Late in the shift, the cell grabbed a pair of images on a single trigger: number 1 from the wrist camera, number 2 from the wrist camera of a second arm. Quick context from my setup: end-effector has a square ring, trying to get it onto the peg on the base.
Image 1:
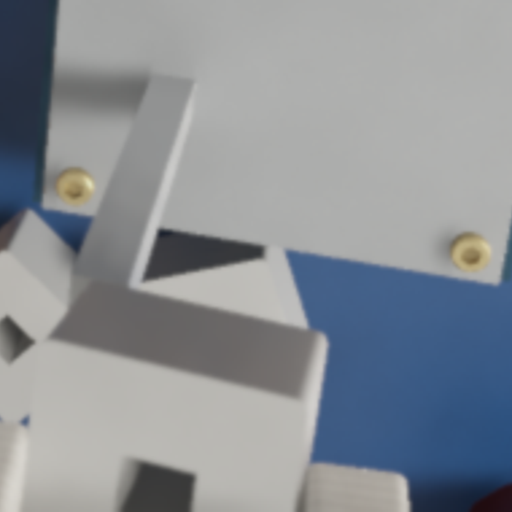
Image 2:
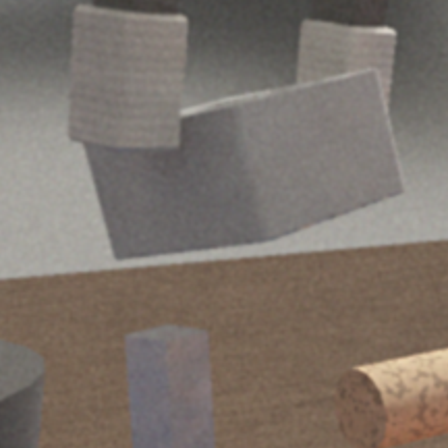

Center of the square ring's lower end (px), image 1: (189,421)
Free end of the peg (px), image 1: (97,305)
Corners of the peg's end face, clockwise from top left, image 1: (70,274), (129,284), (123,336), (65,326)
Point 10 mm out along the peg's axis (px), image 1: (78,358)
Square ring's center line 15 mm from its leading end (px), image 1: (154,498)
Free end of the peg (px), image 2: (166,332)
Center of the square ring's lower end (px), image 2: (261,225)
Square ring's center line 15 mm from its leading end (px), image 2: (231,105)
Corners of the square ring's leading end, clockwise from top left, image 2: (110,261), (257,211), (409,190), (267,242)
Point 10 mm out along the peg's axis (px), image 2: (161,250)
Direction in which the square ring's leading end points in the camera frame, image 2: [0.21, 0.95, 0.22]
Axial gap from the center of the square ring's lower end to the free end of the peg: 11.5 mm
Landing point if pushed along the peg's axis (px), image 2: (266,317)
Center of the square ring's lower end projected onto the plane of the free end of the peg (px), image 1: (202,355)

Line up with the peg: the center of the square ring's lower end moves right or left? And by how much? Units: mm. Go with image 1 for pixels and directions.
Left, 13.4 mm

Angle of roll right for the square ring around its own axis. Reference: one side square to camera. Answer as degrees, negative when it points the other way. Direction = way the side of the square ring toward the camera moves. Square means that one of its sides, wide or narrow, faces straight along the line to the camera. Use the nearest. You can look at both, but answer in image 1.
-15

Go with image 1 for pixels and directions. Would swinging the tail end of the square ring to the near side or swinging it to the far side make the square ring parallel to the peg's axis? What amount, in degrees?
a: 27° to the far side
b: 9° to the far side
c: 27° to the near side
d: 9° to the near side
b

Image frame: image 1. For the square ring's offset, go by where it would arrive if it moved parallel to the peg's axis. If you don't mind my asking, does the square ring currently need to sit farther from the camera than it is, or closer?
closer

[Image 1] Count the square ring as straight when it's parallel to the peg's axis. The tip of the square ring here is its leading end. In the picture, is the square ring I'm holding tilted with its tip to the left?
No

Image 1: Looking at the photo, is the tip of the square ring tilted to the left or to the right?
To the right.

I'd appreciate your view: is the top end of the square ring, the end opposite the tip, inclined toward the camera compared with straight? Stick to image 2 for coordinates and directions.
No
